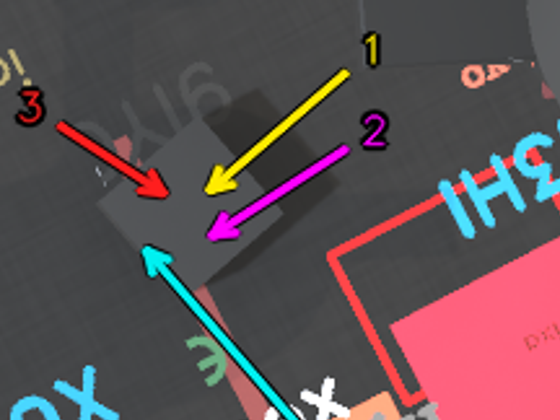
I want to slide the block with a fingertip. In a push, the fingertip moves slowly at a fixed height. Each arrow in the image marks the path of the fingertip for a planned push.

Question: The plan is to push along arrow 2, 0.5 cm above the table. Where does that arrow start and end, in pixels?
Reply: From [345, 149] to [212, 235]

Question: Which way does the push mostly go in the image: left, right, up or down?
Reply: left

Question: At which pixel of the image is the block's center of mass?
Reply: [188, 209]

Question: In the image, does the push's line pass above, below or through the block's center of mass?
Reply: Below it

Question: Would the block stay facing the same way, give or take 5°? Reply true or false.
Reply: false
